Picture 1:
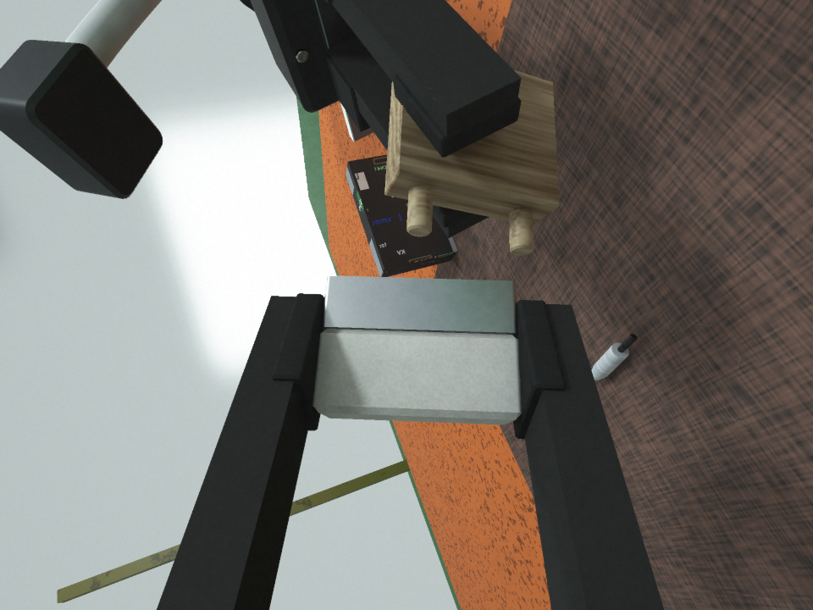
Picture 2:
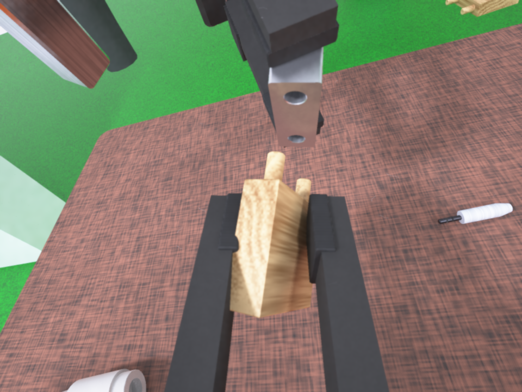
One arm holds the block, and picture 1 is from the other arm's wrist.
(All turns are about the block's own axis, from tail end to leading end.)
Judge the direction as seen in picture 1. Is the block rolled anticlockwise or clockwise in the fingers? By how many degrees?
25° clockwise
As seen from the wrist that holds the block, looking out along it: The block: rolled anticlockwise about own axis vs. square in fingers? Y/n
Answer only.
yes
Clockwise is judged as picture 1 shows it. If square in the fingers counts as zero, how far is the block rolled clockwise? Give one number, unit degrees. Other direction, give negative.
+25
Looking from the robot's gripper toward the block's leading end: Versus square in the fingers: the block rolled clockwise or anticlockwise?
anticlockwise
